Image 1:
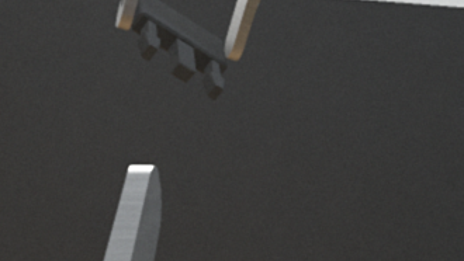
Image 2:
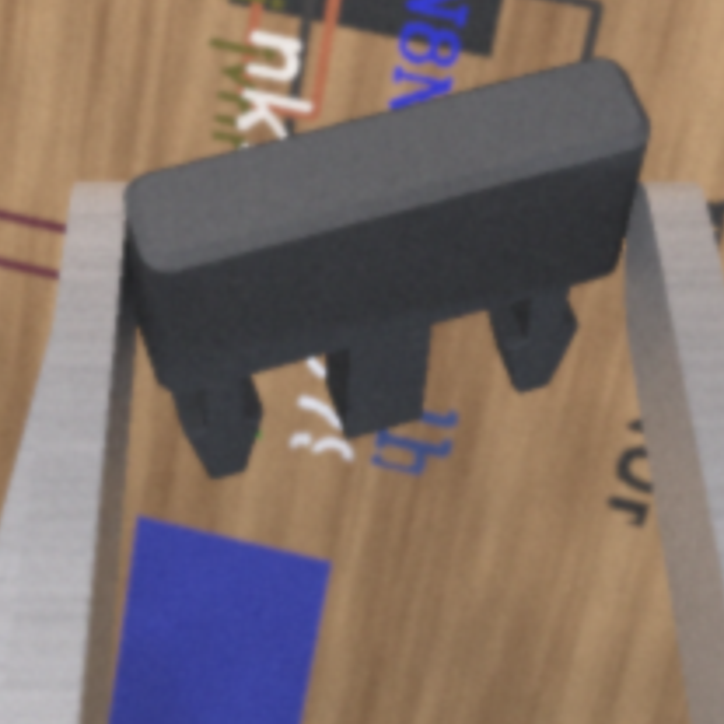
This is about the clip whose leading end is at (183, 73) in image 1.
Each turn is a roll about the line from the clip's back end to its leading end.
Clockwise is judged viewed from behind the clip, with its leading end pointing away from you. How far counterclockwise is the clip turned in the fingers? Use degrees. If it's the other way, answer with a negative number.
17
